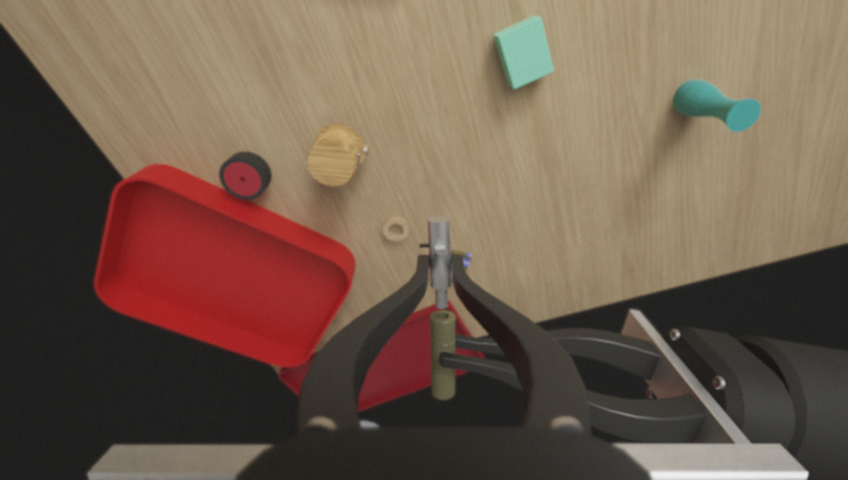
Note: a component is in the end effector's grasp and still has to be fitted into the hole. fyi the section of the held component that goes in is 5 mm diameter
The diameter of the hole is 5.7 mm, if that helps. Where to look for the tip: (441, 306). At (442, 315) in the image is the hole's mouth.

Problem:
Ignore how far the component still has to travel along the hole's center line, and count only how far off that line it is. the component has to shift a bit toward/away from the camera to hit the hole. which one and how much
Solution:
away, 5.9 mm
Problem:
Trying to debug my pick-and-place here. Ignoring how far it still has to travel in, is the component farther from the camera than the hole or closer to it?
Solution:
Closer
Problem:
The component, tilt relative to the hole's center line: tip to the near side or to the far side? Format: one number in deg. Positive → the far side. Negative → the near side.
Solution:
0
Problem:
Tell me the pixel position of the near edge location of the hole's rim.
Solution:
(442, 319)
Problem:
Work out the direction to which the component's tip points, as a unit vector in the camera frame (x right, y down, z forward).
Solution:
[0.04, 0.94, 0.33]
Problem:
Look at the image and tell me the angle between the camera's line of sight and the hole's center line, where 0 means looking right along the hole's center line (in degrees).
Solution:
60°
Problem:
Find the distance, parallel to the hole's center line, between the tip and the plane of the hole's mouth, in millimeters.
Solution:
8.1 mm
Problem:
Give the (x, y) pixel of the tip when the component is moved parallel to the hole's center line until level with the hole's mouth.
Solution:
(441, 323)
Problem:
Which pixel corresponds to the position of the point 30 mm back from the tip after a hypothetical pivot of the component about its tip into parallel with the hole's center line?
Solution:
(441, 237)
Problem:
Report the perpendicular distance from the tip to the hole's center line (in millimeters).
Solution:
6.0 mm
